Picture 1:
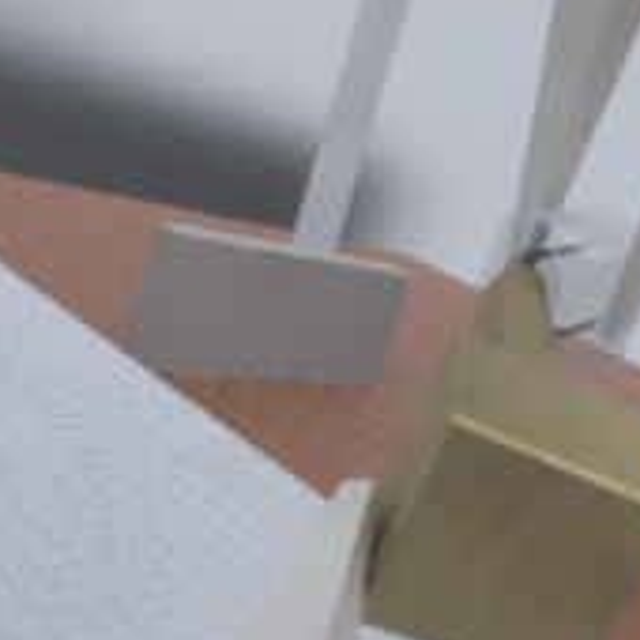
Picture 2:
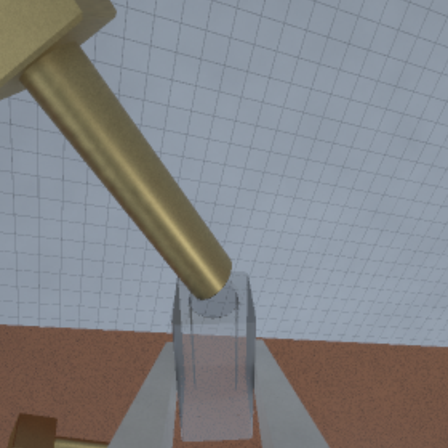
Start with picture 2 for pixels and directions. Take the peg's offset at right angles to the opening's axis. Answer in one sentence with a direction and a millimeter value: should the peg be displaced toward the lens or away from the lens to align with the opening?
It should be displaced 3 mm toward the lens.
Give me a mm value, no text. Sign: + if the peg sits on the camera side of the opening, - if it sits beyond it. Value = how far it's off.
-3
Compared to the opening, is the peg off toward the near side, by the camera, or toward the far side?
Toward the far side, 3 mm.
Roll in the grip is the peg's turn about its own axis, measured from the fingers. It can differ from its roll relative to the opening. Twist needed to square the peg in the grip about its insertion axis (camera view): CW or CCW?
CCW
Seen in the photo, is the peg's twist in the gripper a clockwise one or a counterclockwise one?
It's a clockwise twist.
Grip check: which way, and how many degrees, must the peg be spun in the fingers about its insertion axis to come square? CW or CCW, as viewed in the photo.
CCW 27°
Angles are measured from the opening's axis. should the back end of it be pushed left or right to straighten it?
right
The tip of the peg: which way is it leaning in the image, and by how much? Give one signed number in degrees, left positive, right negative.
-32°
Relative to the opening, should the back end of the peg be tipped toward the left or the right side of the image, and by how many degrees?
Toward the right side, 32 degrees
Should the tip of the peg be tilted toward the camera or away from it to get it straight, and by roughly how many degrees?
Toward the camera, 3°
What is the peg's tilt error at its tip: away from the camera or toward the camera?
The tip is off by 3° away from the camera.
